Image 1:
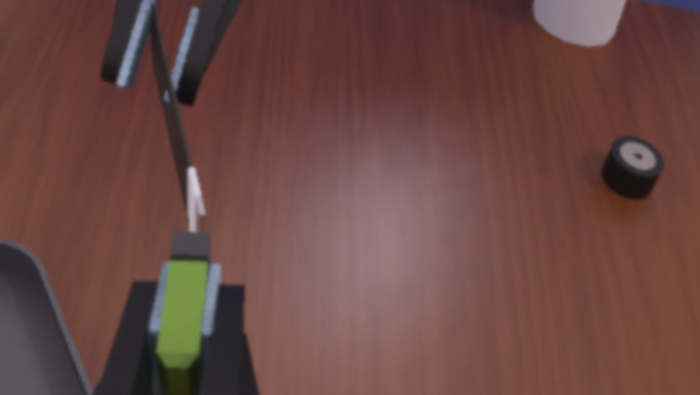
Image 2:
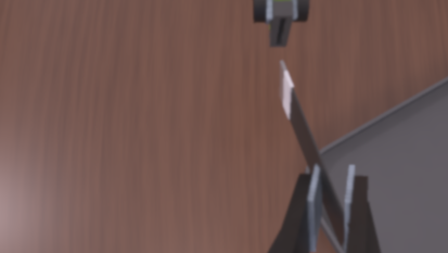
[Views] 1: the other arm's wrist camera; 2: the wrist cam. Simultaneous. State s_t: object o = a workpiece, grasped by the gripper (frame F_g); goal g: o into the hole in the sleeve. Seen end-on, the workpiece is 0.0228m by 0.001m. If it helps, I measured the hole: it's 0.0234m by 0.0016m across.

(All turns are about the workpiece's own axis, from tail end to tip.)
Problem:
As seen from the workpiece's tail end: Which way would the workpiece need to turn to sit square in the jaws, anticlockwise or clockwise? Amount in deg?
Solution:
anticlockwise, 10°
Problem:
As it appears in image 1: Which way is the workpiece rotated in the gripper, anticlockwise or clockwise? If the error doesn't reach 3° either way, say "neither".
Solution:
anticlockwise
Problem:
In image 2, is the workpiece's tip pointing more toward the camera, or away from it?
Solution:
away
